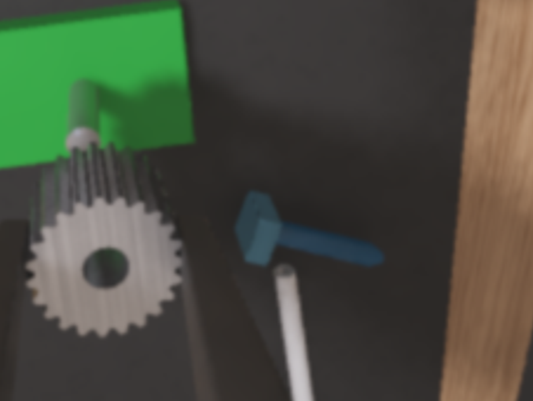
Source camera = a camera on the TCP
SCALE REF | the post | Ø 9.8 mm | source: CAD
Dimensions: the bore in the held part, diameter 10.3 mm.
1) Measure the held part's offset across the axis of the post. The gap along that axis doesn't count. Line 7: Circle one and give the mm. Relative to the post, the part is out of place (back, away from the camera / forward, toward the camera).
Back, away from the camera, 1.5 mm
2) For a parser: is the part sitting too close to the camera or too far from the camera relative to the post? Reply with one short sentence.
It is too far from the camera.
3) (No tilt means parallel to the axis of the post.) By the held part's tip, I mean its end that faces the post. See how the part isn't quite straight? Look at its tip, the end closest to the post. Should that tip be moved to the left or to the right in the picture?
Right
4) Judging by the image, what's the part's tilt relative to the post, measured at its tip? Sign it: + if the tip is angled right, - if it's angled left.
-3°
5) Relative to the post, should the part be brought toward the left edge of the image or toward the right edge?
It should be brought toward the left edge.
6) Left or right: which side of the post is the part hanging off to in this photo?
right
